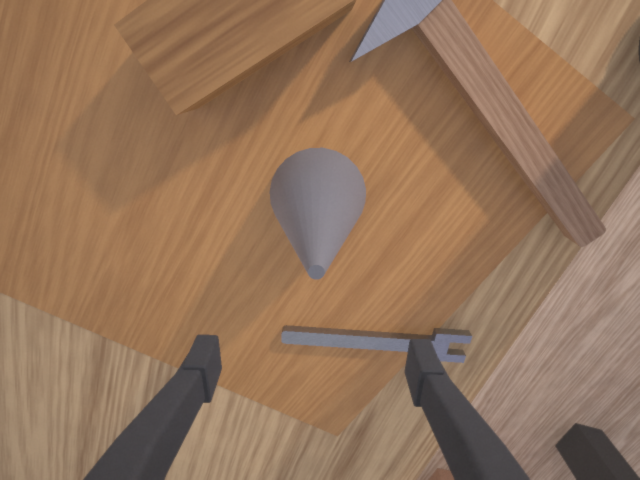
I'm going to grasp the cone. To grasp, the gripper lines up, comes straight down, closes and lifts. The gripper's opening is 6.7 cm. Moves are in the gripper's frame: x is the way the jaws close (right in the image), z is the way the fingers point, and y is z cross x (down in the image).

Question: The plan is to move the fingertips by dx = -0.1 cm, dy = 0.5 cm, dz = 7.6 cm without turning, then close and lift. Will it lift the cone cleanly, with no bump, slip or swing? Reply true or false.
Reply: true

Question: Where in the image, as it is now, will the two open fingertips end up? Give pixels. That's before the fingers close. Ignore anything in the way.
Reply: [253, 262] and [373, 265]

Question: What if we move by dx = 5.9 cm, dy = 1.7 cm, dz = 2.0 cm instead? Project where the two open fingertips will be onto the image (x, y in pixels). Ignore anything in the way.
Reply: [373, 353] and [527, 356]

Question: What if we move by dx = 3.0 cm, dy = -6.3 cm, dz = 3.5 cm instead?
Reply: [307, 157] and [486, 162]

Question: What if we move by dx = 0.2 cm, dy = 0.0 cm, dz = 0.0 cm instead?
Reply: [225, 352] and [411, 356]

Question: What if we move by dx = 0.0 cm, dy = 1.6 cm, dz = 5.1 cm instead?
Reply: [249, 305] and [381, 308]
